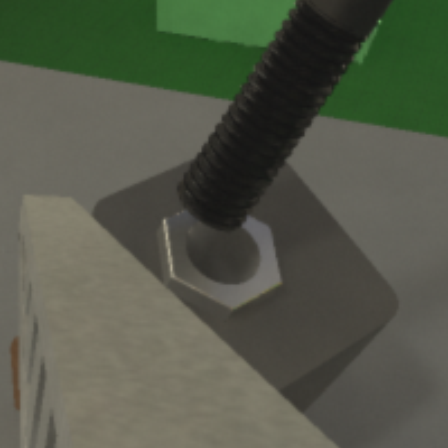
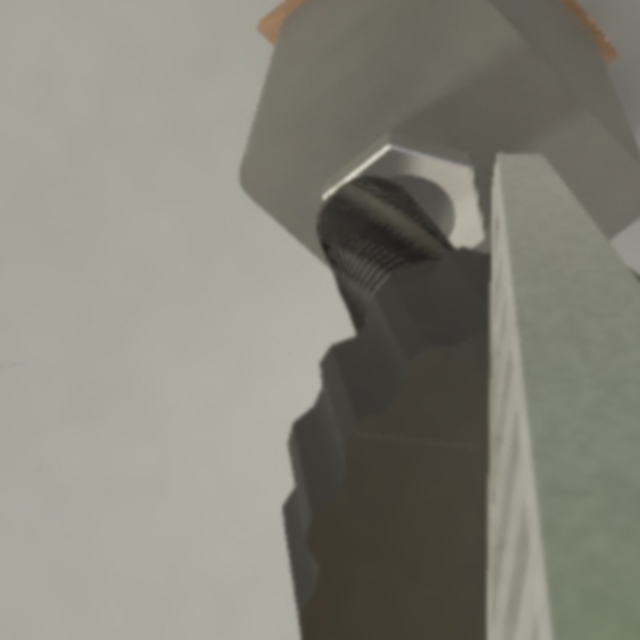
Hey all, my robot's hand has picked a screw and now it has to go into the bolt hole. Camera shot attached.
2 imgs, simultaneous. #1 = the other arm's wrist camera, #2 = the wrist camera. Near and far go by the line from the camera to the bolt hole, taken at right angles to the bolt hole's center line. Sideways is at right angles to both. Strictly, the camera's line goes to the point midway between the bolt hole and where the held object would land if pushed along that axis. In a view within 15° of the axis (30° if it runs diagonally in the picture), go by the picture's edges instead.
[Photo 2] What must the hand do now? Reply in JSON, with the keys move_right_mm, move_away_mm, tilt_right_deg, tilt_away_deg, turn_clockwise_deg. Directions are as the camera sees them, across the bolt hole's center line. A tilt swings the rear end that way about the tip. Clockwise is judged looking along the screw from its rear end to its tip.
{"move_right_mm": 7.8, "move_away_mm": 5.2, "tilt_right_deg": -10, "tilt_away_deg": 19, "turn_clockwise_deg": 0}
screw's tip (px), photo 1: (208, 207)
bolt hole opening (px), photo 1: (223, 250)
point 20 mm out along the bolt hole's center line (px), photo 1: (251, 207)
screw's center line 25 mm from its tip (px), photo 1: (258, 132)
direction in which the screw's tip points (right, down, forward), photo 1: [-0.44, 0.80, 0.41]
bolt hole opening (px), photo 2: (405, 218)
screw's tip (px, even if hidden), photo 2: (366, 222)
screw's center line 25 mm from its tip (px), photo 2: (388, 257)
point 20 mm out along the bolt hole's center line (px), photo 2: (405, 277)
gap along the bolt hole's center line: 9.4 mm
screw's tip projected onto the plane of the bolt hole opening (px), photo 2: (368, 197)
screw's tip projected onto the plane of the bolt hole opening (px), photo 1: (196, 227)
